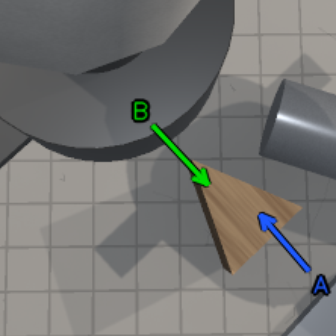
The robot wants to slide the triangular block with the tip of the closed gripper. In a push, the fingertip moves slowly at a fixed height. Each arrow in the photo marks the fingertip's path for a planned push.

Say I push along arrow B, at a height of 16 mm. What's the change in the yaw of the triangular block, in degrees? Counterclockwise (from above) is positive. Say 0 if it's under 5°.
0
